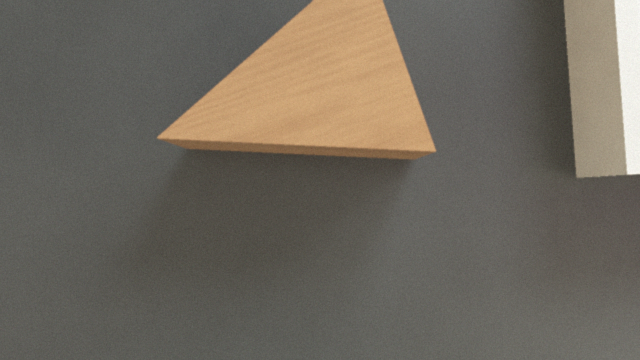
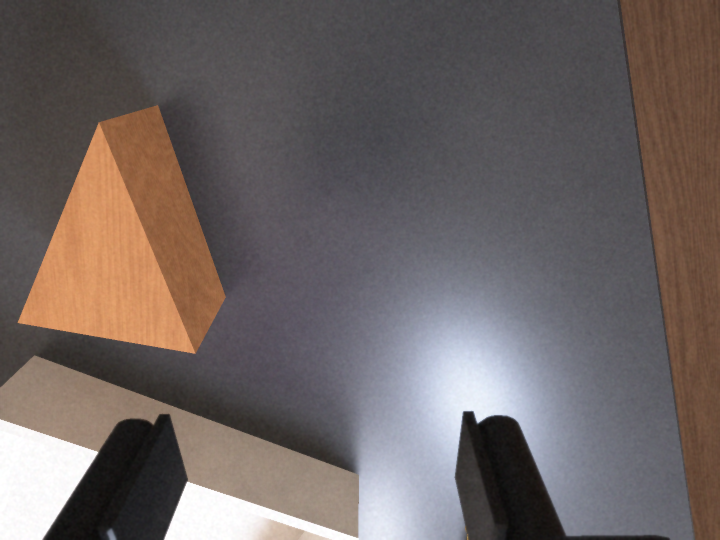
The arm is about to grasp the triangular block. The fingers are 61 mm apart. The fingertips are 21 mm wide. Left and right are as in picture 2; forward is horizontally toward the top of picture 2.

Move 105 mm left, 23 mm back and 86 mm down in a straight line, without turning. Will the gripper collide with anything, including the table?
Yes.
